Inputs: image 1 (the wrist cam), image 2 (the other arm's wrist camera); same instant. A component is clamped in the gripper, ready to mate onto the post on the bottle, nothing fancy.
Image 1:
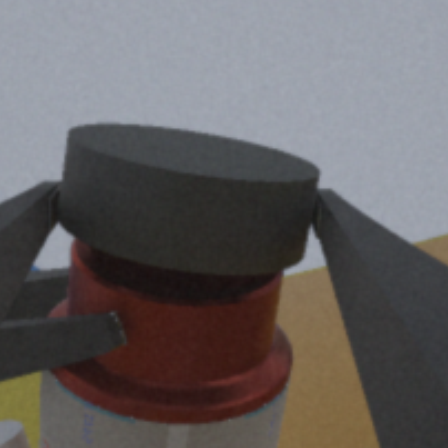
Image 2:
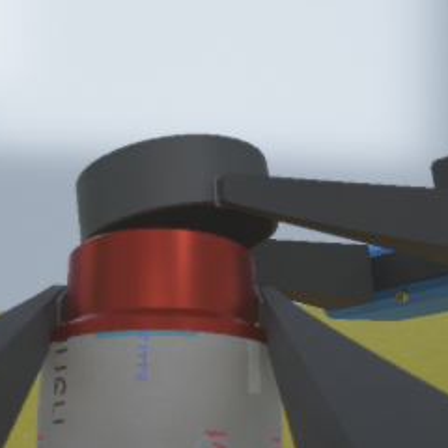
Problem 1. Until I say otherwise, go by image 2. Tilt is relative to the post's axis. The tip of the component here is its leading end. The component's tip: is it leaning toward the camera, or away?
away

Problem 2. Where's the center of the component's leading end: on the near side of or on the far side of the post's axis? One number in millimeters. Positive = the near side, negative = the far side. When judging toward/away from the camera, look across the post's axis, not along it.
-4

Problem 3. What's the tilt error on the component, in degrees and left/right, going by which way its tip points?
8° right

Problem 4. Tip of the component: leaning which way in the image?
Right
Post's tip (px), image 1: [178, 251]
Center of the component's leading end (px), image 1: [181, 233]
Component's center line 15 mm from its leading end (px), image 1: [192, 161]
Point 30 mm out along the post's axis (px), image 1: [193, 115]
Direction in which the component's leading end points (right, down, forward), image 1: [-0.16, 0.98, 0.12]
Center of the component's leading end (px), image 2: [180, 241]
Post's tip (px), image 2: [161, 261]
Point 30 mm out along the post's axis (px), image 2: [163, 154]
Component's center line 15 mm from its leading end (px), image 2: [172, 188]
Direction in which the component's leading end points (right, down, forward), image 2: [0.14, 0.93, -0.34]
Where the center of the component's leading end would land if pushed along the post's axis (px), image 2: [180, 266]
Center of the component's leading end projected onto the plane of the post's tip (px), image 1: [177, 263]
